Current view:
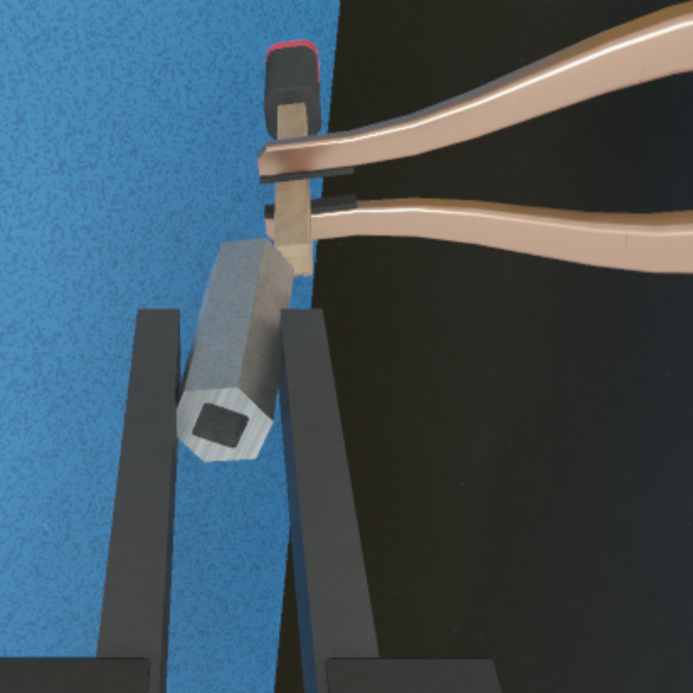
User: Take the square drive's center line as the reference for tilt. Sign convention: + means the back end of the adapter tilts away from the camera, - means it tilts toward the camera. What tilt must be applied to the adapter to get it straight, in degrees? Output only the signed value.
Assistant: -2
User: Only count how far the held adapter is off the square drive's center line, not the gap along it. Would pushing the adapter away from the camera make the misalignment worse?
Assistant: Yes
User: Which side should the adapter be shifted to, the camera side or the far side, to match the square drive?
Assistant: The camera side, 1.2 mm.
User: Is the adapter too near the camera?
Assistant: No
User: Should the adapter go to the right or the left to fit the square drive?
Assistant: It should go to the right.
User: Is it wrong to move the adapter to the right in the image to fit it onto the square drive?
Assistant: No
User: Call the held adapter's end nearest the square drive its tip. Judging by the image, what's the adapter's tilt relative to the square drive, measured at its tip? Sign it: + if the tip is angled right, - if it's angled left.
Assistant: 4°
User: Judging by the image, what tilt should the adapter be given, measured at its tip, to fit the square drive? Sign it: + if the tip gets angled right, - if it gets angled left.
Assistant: -4°
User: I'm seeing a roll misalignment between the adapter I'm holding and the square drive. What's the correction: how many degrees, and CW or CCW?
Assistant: 26° CCW
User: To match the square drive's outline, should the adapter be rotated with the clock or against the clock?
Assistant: against
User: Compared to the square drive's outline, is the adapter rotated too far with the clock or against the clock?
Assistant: with
